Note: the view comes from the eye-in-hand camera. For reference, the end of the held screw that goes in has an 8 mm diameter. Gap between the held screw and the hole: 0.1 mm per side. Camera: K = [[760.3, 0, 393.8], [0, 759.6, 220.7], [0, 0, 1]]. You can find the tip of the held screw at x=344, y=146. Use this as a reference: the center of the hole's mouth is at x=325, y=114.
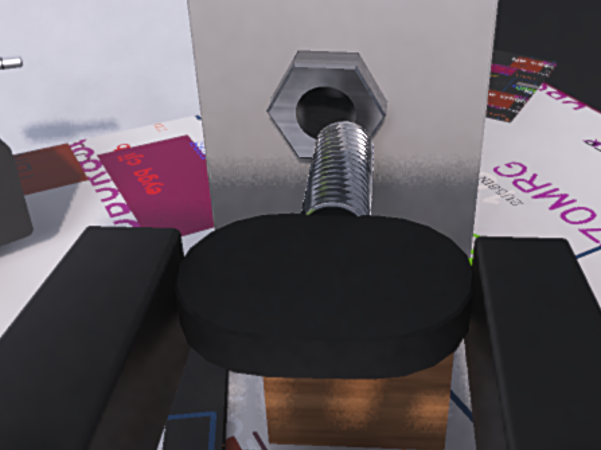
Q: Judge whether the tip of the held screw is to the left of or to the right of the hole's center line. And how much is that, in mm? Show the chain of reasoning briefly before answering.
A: Tip at x=344, y=146, hole at x=325, y=114
Gap along the axis ≈ 4.2 mm
Pushed straight in, it lands at x=346, y=132
Its miss has a component of 23.9 px to the right
Scale that way ≈ 7.35 px/mm
Offset = 23.9 / 7.35 = 3.3 mm
Final answer: right, 3.3 mm
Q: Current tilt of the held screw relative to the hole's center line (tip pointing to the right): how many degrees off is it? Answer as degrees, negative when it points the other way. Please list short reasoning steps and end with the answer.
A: Tip at x=344, y=146
30 mm back along its center line: x=327, y=284
If it were straight, that would be at x=321, y=287
The difference has a component of 5.6 px to the right
At about 10.03 px/mm, that's 5.6 / 10.03 = 0.6 mm
Its tail end leans asin(0.6 / 30) = 1° that way, so its tip points to the left
Final answer: -1
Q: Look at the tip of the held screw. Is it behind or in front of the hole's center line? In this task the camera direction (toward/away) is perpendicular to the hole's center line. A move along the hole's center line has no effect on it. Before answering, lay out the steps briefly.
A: Tip at x=344, y=146, hole at x=325, y=114
Gap along the axis ≈ 4.2 mm
Pushed straight in, it lands at x=346, y=132
Its miss has a component of 13.4 px away from the viewer
Scale that way ≈ 6.57 px/mm
Offset = 13.4 / 6.57 = 2.0 mm
Final answer: behind
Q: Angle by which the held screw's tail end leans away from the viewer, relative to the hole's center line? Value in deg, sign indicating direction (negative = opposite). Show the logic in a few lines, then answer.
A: If it were straight, the held screw would be seen about 28° from end-on
It's seen about 27° from end-on
Its tail end leans 28 - 27 = 1° toward the viewer, so its tip points away from the viewer
Final answer: -1
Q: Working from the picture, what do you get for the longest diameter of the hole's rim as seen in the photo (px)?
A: 61 px
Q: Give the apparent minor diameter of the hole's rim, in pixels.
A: 54 px
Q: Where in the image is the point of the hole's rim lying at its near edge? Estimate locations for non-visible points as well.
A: x=331, y=87
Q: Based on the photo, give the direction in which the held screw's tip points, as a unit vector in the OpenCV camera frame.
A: [0.00, -0.54, 0.84]
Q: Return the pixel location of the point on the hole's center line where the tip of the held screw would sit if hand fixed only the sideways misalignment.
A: x=322, y=128
